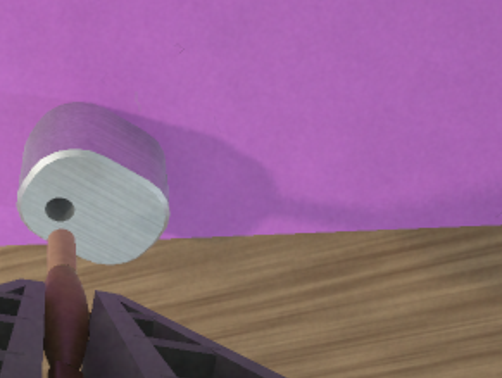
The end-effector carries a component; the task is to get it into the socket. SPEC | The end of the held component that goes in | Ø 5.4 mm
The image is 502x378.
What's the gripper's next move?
Tilt the component's tail end 3.1° left and 11.2° farther from the camera, pivoting on its tip. Shift the component 1 mm left and 2 mm farther from the camera. Then guide it straight in.
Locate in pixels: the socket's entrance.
(59, 209)
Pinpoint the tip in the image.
(61, 238)
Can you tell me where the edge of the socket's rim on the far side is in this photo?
(58, 221)
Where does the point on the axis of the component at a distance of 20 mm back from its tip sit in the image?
(63, 293)
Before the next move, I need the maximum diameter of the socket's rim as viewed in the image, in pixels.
30
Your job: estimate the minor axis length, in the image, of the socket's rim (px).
24
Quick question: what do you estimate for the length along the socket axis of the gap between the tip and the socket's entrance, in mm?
12
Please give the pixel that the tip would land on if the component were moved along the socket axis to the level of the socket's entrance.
(64, 202)
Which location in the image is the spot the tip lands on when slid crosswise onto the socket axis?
(56, 246)
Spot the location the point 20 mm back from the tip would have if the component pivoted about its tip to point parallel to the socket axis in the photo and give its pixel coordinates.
(55, 310)
